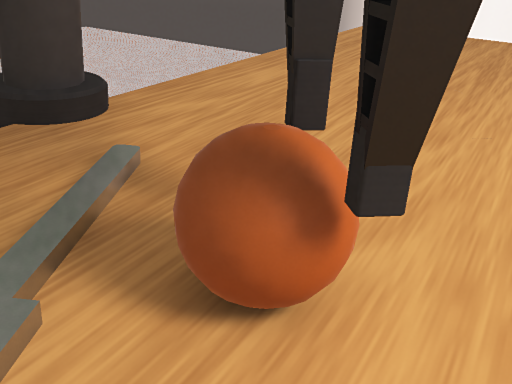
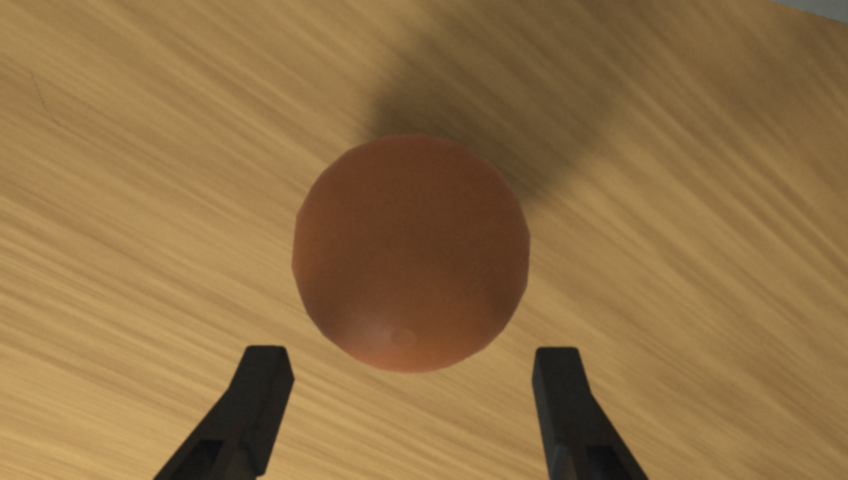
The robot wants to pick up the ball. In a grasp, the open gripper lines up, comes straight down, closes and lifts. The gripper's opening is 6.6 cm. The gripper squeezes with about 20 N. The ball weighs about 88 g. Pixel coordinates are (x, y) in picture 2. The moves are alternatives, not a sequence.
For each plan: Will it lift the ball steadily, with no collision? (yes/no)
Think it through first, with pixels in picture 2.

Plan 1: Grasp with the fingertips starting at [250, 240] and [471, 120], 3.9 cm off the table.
Way in: clear.
The fingers overlap it by 1.8 cm from their tips.
They meet a corner or a slope.
That's too steep for friction to hold.
Answer: no

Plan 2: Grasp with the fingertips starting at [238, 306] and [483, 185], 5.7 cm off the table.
Way in: clear.
The fingers overlap it by 0.4 cm from their tips.
They meet a corner or a slope.
That's too steep for friction to hold.
Answer: no
